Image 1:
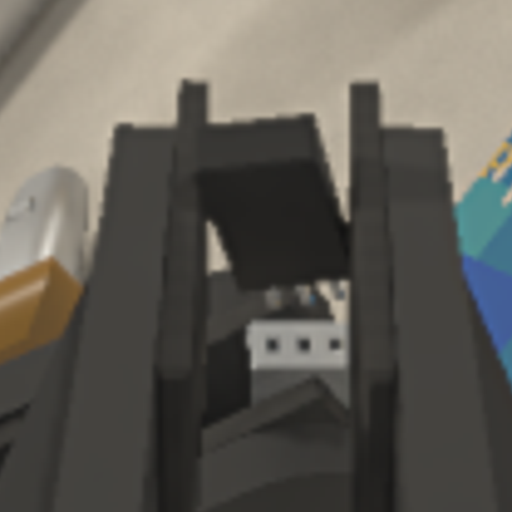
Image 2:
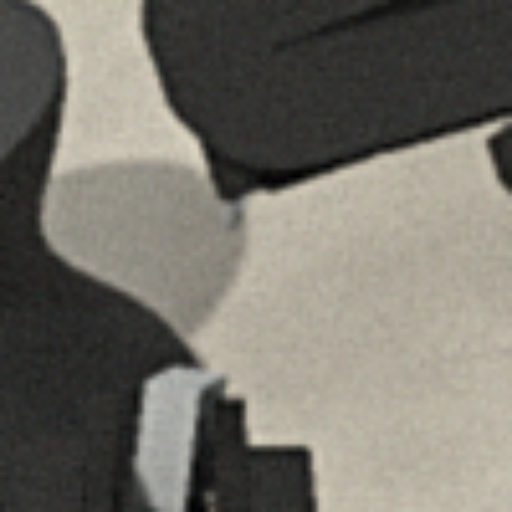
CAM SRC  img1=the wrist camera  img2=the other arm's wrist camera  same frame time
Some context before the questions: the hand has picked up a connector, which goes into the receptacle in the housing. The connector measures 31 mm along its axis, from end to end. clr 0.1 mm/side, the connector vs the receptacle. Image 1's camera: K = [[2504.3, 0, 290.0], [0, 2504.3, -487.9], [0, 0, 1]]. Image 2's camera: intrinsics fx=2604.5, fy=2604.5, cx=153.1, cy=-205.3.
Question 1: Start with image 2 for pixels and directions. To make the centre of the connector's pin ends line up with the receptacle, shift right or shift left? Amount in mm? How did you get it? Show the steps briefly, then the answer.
Tip at (229, 227), receptacle at (188, 377)
Gap along the axis ≈ 11.0 mm
Pushed straight in, it lands at (209, 381)
Its miss has a component of 21.8 px right
Scale that way ≈ 14.04 px/mm
Offset = 21.8 / 14.04 = 1.6 mm
Final answer: Left, 1.6 mm
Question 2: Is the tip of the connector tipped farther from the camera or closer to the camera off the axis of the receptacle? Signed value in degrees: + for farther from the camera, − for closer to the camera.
+9
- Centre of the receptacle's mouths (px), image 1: (304, 344)
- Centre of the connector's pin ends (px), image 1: (306, 298)
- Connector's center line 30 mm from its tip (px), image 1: (255, 148)
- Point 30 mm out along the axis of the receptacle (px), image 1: (309, 153)
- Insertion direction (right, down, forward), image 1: [-0.01, 0.70, 0.71]
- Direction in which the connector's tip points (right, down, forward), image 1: [0.12, 0.59, 0.80]
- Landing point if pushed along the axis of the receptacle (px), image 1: (304, 363)
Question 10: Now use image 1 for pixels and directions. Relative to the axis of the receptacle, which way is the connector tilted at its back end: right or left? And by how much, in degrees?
Left, 7 degrees
